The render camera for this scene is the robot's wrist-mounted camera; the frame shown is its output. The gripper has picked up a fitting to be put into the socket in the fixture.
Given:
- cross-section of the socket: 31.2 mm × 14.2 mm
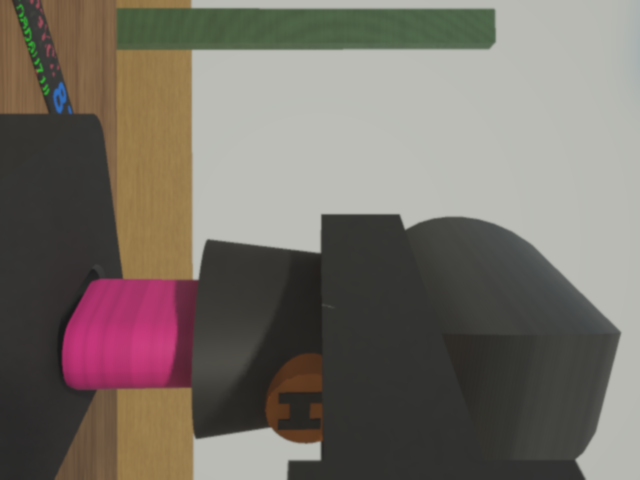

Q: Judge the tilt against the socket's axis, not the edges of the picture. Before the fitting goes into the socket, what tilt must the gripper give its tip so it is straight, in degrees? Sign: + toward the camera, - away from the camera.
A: -4°
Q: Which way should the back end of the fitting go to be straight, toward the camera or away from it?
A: Toward the camera, by 4°.
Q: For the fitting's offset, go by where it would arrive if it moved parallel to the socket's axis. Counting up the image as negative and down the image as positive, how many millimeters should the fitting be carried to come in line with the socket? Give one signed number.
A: -2 mm
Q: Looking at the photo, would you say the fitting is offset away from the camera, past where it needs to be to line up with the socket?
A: No
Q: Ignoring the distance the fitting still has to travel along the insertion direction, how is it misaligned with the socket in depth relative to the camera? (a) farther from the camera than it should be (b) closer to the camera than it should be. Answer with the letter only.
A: b
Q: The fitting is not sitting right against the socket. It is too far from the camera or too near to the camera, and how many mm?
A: Too near to the camera, by 5 mm.
